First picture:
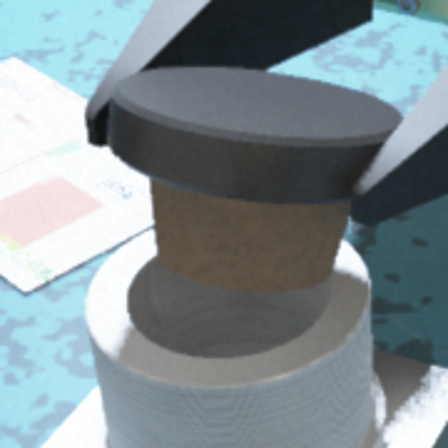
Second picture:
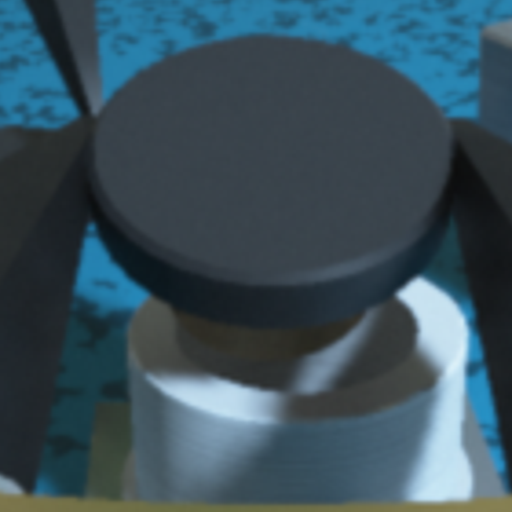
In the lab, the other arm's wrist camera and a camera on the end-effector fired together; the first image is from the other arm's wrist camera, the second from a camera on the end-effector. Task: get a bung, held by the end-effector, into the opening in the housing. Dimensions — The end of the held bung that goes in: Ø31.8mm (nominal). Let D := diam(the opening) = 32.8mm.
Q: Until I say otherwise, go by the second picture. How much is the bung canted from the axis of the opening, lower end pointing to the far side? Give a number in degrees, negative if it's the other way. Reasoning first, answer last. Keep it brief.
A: If it were straight, the bung would be seen about 61° from end-on
It's seen about 41° from end-on
Its rear end leans 61 - 41 = 20° to the near side, so its lower end points to the far side
Answer: 20
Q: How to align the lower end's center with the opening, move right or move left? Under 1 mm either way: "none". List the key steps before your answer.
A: Lower end at (269, 280), opening at (297, 327)
Gap along the axis ≈ 7.4 mm
Pushed straight in, it lands at (269, 327)
Its miss has a component of 27.4 px left
Scale that way ≈ 7.51 px/mm
Offset = 27.4 / 7.51 = 3.6 mm
Answer: right
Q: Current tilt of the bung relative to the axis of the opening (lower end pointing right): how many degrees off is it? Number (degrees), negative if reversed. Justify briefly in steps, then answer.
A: Lower end at (269, 280)
20 mm back along its center line: (271, 174)
If it were straight, that would be at (267, 144)
The difference has a component of 4.3 px right
At about 8.07 px/mm, that's 4.3 / 8.07 = 0.5 mm
Its rear end leans asin(0.5 / 20) = 1° that way, so its lower end points left
Answer: -1
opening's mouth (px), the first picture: (228, 290)
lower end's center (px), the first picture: (245, 260)
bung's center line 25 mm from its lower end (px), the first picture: (261, 103)
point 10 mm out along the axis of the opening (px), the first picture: (223, 240)
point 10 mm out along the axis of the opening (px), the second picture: (297, 263)
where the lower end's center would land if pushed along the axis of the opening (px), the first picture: (248, 297)
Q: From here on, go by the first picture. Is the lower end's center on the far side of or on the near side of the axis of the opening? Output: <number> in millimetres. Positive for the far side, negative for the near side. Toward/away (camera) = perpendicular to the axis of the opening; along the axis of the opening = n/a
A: -2.1
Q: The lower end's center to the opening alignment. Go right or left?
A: left
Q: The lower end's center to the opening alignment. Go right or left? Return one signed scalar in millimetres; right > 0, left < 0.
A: -3.0
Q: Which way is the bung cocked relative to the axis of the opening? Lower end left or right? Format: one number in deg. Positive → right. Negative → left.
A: -11
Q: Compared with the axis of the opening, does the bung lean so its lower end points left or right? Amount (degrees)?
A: left, 11°
